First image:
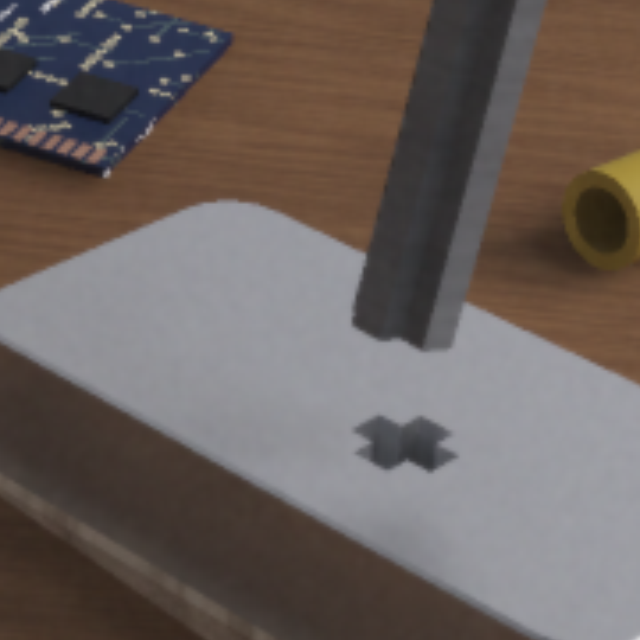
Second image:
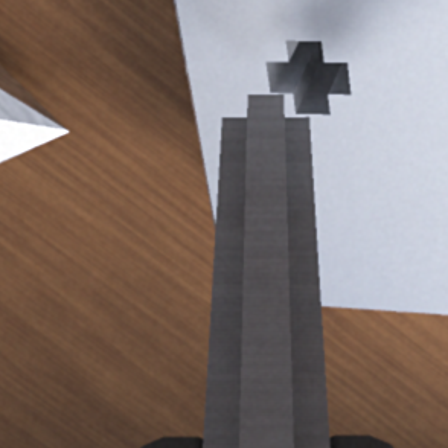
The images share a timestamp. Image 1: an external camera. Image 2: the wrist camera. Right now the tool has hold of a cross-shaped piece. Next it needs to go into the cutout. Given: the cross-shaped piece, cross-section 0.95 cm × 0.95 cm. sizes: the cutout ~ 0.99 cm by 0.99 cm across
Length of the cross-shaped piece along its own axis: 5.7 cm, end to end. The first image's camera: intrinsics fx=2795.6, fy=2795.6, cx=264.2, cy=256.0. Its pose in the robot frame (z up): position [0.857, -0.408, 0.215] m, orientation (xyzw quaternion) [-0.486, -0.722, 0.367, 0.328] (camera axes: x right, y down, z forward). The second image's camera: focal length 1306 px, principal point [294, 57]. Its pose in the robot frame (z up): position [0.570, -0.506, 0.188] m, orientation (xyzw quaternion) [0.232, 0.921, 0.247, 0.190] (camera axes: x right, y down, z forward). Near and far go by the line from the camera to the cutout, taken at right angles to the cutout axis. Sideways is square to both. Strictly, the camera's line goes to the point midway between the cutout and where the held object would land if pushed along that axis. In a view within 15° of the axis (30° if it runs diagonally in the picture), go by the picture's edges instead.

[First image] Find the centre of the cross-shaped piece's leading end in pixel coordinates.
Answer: [400, 332]
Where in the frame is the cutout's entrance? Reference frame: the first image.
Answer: [404, 443]
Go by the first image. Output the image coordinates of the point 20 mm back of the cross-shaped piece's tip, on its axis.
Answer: [455, 127]
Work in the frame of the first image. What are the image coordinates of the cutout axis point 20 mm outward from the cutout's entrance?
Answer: [423, 257]
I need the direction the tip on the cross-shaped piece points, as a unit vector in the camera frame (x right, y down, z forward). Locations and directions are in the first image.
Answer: [-0.23, 0.93, 0.27]
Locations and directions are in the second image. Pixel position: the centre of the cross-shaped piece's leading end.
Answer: [265, 130]
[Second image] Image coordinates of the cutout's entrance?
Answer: [308, 78]
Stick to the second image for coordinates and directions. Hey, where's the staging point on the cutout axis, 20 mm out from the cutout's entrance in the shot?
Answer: [263, 172]
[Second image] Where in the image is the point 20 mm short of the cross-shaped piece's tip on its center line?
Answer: [266, 236]
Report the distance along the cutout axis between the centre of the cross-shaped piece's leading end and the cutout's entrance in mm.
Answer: 13 mm
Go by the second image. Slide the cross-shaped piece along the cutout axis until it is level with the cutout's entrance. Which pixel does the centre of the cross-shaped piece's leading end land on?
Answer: [293, 74]
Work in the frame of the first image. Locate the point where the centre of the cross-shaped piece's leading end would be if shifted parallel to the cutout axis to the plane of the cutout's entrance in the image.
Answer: [389, 447]
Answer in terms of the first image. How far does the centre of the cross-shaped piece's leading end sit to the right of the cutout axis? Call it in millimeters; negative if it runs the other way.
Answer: -1
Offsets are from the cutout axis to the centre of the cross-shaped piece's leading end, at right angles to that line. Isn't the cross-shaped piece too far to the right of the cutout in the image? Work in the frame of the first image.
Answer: No
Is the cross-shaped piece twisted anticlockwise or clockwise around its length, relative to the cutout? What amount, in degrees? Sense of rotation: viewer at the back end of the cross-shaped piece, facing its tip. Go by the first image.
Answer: 7° clockwise
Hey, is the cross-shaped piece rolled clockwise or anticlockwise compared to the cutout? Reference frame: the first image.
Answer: clockwise
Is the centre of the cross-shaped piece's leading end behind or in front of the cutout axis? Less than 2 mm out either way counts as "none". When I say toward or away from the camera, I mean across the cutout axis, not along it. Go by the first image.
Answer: none
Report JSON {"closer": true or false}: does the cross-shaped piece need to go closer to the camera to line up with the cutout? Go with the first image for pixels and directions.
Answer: {"closer": false}
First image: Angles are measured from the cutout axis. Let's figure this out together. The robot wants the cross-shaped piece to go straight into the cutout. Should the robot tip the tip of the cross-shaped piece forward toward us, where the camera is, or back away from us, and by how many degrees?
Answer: Back away from us, 13 degrees.
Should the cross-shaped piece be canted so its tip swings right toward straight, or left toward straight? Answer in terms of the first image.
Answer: Right
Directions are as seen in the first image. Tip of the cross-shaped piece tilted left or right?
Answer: Left
